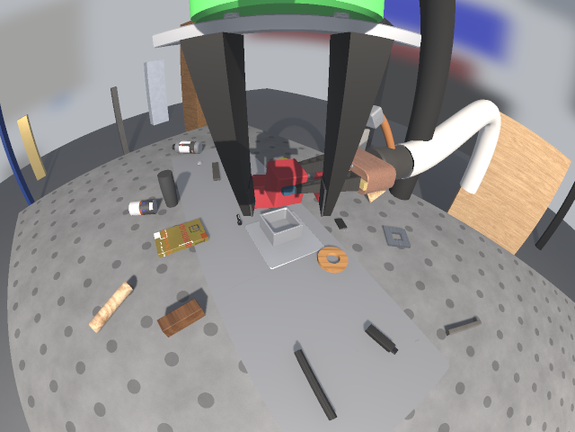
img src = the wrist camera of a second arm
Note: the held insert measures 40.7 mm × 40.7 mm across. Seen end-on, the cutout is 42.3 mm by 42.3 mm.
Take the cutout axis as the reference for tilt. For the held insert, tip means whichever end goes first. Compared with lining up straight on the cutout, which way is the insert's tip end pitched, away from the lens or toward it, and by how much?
Away from the lens, 6°

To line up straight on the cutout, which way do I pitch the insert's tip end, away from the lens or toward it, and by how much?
Toward the lens, 6°

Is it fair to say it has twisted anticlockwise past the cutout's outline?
No

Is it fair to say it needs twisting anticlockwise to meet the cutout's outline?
Yes

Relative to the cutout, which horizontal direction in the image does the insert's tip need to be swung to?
Right
